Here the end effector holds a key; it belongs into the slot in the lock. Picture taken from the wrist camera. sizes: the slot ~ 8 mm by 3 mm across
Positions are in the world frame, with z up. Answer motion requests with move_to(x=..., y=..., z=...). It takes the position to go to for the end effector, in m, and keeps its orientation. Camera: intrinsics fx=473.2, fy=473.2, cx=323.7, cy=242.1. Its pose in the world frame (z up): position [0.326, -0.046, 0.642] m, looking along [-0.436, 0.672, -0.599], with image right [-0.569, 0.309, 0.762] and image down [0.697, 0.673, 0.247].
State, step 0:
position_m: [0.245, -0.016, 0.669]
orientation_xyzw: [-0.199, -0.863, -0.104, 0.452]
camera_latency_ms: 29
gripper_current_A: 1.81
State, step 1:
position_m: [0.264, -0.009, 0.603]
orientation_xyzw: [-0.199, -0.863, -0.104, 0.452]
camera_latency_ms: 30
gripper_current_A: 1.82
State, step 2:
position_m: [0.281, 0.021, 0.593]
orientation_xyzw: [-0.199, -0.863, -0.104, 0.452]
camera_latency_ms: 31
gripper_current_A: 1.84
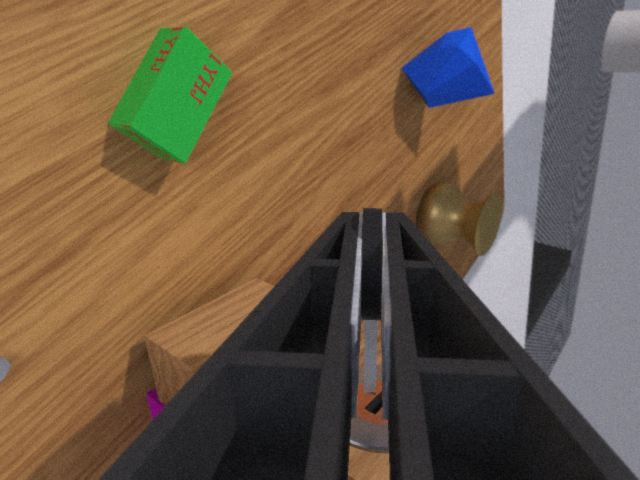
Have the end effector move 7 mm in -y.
move_to(x=0.281, y=0.014, z=0.593)

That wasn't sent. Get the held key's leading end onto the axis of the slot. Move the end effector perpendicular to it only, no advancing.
move_to(x=0.277, y=0.023, z=0.592)

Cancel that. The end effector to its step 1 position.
move_to(x=0.264, y=-0.009, z=0.603)
